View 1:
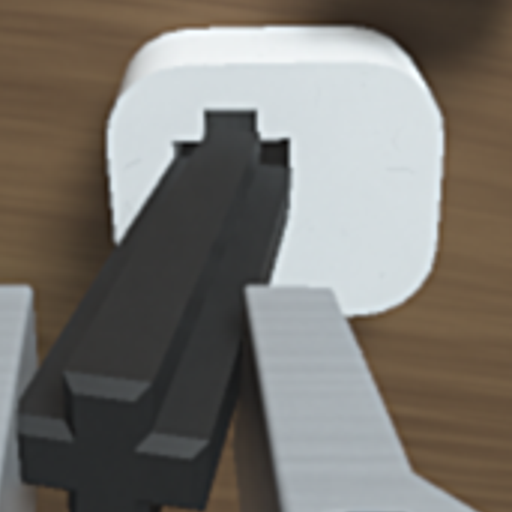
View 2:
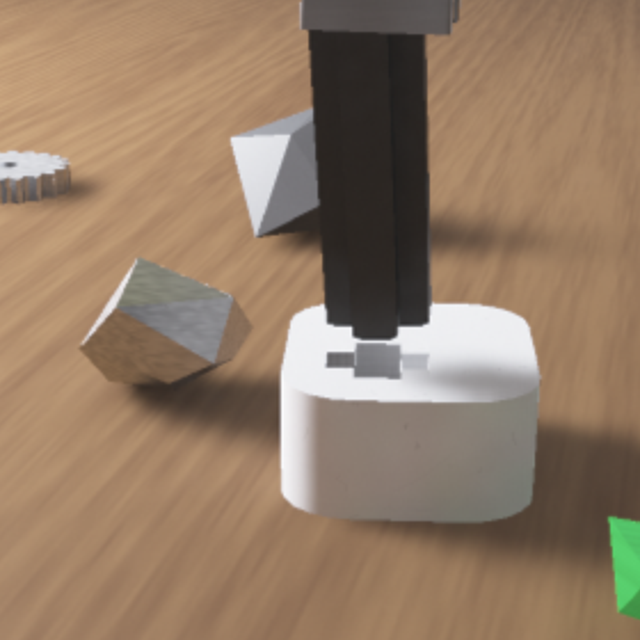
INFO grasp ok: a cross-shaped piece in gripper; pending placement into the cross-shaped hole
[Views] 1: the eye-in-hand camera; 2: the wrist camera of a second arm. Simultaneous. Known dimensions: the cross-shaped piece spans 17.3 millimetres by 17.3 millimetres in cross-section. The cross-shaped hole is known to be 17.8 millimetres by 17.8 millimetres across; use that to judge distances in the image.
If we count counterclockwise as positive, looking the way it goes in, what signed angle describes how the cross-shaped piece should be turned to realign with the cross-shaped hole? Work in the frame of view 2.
4.2°
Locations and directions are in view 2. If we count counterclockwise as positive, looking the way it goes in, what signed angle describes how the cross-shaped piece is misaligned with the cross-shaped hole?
-4.2°
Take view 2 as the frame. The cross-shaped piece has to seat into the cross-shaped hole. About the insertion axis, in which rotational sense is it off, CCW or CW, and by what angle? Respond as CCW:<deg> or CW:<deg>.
CW:4.2
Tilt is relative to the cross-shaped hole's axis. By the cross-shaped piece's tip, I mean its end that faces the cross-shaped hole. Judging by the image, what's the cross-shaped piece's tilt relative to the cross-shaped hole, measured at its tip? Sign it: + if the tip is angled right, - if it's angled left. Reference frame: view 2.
3.3°
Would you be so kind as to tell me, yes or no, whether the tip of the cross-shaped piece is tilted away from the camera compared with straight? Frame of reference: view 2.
Yes
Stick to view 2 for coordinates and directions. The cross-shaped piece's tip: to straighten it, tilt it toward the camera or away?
Toward, by 8.7°.
